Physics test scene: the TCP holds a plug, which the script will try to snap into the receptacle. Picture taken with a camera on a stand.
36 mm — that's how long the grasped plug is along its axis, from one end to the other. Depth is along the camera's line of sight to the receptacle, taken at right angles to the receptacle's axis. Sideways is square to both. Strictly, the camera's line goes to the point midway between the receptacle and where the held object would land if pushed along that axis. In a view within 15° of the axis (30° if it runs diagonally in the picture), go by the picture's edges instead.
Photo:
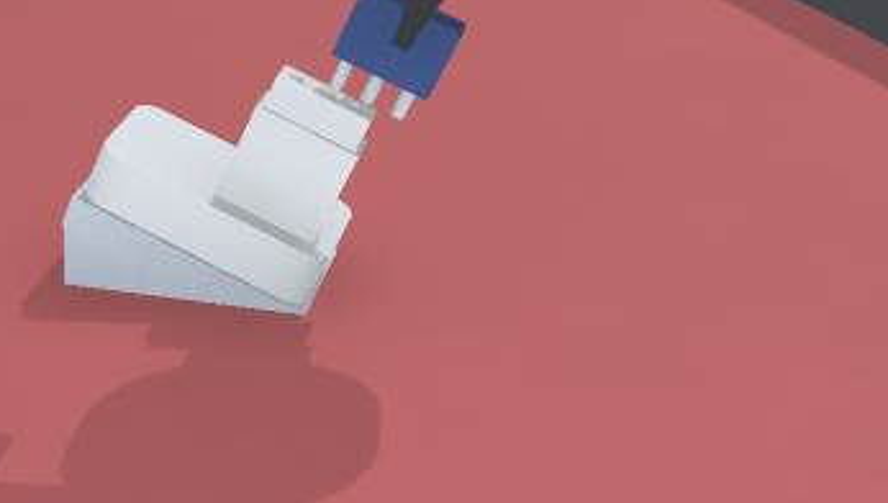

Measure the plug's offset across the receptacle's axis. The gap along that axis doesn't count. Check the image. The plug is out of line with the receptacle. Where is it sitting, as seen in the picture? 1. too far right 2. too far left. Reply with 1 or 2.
1
